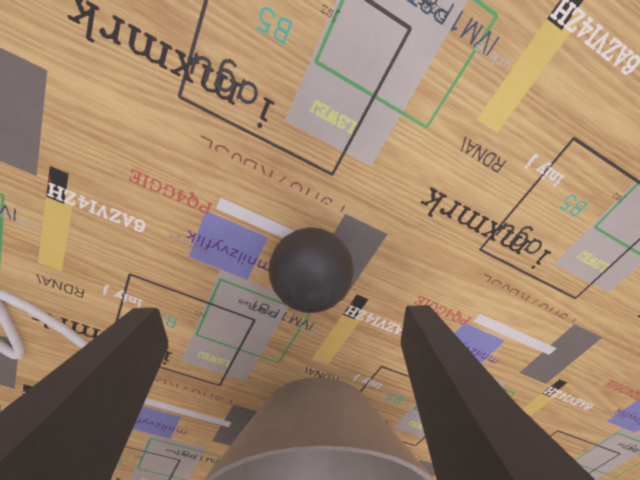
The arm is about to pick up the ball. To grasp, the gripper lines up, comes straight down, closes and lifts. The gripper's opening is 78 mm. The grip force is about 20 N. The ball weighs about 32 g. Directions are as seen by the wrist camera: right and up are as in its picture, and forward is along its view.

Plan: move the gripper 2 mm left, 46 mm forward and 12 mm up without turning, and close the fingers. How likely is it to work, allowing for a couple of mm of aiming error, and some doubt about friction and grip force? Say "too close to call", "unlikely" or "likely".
unlikely

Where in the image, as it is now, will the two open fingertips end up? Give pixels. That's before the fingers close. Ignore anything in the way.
(208, 274) and (371, 273)
